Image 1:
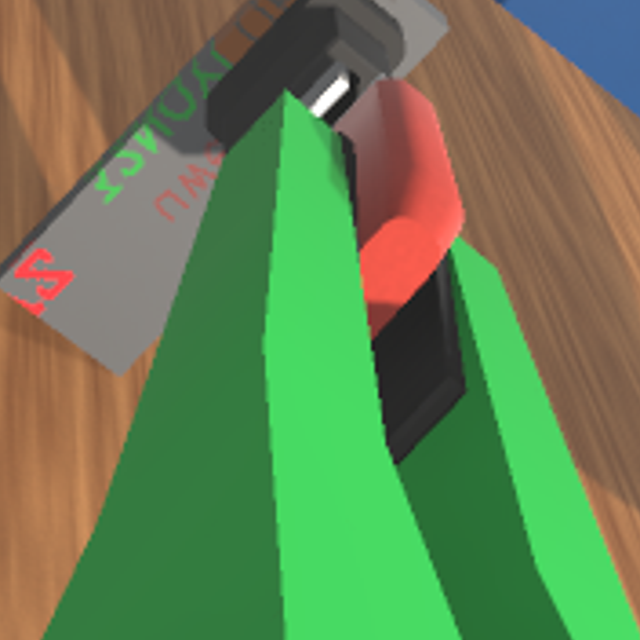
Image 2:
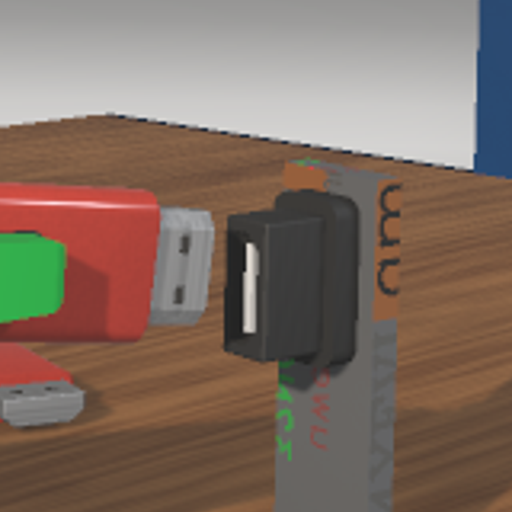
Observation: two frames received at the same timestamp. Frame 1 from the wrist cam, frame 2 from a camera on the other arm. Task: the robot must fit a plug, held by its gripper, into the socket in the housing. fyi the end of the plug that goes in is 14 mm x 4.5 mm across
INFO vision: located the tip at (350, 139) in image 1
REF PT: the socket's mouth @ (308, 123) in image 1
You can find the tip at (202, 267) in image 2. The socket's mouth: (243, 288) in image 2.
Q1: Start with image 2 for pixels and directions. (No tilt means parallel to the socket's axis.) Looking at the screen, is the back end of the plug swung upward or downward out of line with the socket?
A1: upward

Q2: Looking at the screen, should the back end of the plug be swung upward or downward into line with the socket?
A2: downward

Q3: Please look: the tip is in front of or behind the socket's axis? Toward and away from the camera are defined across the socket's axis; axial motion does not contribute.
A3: In front

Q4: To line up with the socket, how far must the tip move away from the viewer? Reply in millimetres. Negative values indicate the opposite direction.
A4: 2.6

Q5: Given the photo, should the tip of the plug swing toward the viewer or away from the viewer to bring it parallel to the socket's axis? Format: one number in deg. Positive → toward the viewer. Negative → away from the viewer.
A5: -5.7

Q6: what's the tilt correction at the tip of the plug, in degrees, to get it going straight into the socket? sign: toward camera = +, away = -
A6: -5.7°
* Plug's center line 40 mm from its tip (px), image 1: (365, 261)
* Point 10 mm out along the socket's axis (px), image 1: (312, 164)
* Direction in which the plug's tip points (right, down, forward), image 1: [-0.09, -0.11, 0.99]
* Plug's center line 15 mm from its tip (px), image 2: (97, 264)
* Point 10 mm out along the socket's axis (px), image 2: (182, 298)
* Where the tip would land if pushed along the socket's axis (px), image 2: (253, 259)
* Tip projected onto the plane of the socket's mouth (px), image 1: (346, 105)

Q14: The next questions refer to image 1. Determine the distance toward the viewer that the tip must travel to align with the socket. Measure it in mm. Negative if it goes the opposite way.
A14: -1.5

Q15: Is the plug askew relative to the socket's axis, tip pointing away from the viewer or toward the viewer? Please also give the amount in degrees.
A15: Away, 10.0°

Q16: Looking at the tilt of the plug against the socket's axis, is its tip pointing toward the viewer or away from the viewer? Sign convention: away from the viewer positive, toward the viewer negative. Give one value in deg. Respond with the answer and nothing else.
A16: 10.0
